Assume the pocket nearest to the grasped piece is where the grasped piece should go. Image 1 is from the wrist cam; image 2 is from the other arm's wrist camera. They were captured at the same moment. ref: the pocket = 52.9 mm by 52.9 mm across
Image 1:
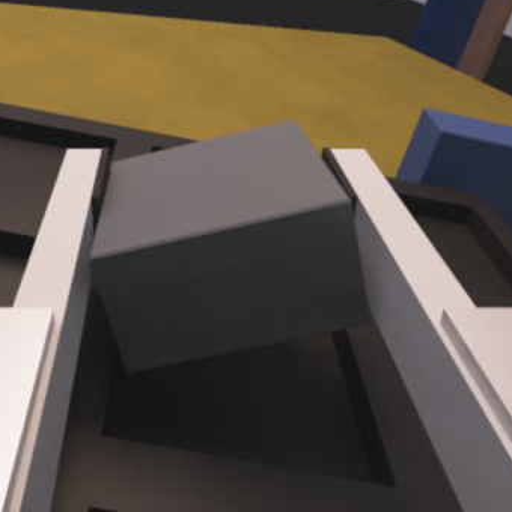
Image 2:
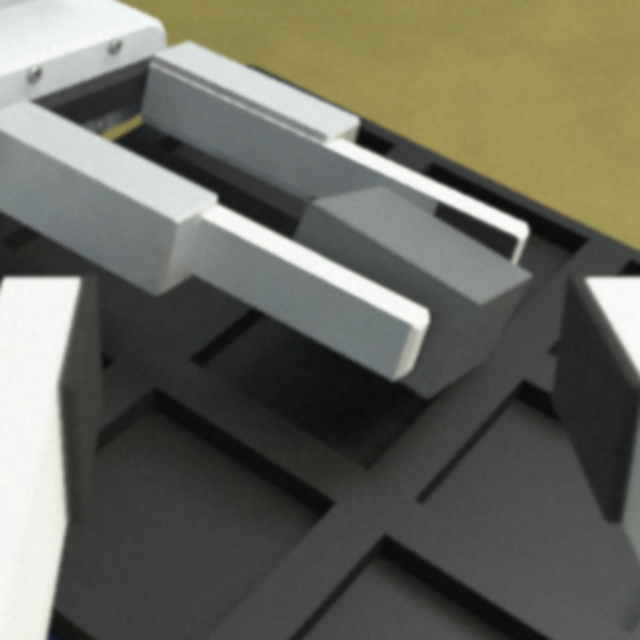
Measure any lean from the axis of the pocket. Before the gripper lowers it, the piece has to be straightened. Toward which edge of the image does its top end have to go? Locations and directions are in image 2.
Left
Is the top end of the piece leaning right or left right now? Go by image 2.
Right
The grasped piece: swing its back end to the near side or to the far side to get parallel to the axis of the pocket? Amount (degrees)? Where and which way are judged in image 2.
near side, 21°
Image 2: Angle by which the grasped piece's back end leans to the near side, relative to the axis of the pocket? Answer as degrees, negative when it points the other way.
-21
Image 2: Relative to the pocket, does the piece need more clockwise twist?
Yes.
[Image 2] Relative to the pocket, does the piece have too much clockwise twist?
No.
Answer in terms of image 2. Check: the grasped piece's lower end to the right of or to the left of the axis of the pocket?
right
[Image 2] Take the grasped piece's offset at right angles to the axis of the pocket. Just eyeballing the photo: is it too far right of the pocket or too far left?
It's too far right.
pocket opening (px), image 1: [240, 349]
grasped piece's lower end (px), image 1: [234, 282]
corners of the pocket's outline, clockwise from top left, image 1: [132, 254], [334, 292], [396, 487], [100, 435]
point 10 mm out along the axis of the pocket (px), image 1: [252, 314]
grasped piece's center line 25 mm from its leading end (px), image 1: [208, 179]
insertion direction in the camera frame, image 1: [-0.18, 0.88, 0.43]
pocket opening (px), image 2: [336, 356]
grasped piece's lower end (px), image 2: [378, 329]
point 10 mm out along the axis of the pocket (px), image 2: [342, 327]
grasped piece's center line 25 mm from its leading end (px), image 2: [425, 241]
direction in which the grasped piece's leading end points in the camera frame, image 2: [-0.41, 0.85, 0.35]
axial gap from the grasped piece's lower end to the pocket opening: 11.6 mm
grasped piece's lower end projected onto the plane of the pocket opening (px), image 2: [370, 363]
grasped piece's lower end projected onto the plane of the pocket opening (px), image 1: [222, 322]
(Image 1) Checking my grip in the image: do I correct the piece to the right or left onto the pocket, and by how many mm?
Right, 5.6 mm
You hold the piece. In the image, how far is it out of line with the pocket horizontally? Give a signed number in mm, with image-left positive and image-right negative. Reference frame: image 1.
+5.6 mm
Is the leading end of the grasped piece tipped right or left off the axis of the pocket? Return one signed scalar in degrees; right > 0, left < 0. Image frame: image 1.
+25
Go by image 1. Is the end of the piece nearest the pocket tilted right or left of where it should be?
right
